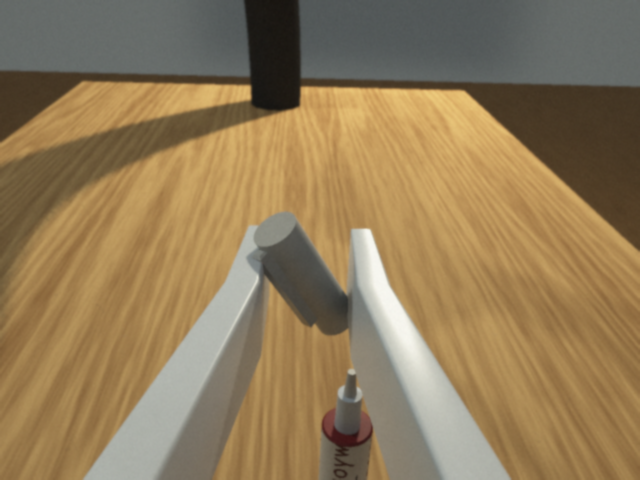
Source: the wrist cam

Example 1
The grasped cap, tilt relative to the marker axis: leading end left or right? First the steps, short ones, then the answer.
Leading end at [337, 319]
30 mm back along its center line: [277, 233]
If it were straight, that would be at [344, 206]
The difference has a component of 62.9 px left
At about 4.73 px/mm, that's 62.9 / 4.73 = 13.3 mm
Its back end leans asin(13.3 / 30) = 26° that way, so its leading end points right
So: right

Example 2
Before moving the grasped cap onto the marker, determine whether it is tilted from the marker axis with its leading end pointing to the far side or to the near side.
far side

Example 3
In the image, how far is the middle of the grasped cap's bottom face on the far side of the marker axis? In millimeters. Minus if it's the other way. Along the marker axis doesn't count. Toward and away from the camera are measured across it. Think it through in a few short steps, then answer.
Leading end at [337, 319], marker at [352, 371]
Gap along the axis ≈ 19.2 mm
Pushed straight on, it lands at [333, 378]
Its miss has a component of 8.5 px to the near side
Scale that way ≈ 2.7 px/mm
Offset = 8.5 / 2.7 = 3.1 mm
So: -3.1
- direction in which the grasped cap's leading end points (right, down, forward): [0.43, 0.68, 0.60]
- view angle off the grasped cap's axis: 46 degrees
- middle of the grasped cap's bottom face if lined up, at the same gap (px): [357, 312]
